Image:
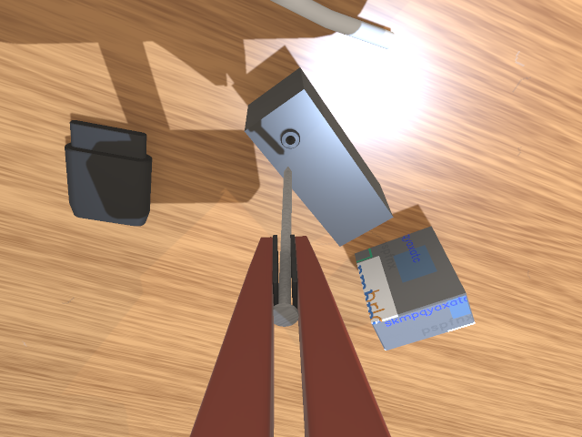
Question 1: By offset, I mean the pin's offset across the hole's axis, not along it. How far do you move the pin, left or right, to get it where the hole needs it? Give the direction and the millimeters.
1.5 mm right

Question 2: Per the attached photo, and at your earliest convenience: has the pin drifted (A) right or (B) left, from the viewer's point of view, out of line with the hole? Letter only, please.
B

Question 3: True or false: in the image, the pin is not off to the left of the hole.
False

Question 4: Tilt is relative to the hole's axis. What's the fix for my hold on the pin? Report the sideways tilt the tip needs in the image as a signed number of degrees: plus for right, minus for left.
-2°

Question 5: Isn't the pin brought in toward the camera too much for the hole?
No

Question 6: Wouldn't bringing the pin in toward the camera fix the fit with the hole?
Yes

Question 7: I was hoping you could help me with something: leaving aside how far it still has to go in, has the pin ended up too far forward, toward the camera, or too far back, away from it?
back
